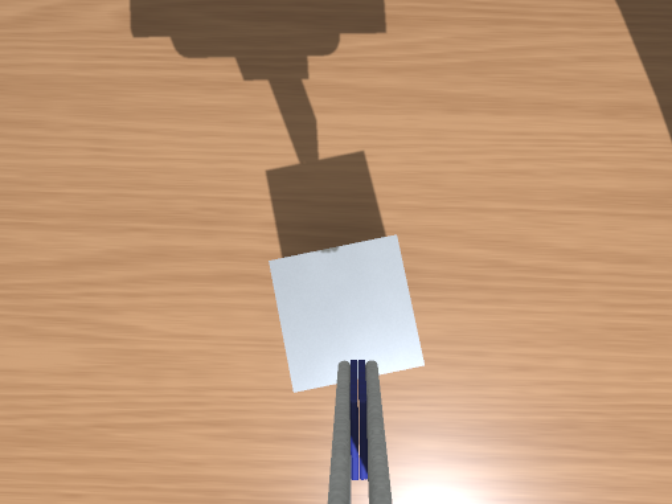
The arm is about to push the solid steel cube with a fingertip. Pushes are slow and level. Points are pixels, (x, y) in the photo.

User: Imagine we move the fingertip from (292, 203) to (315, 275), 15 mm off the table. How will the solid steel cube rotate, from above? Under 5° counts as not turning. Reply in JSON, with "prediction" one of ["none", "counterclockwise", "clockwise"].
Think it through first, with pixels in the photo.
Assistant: In the photo, it goes mostly down.
The center of mass is at (347, 304).
The push's line passes left of the center of mass.
Pushing down, left of the center of mass, turns it counterclockwise.
Answer: {"prediction": "counterclockwise"}
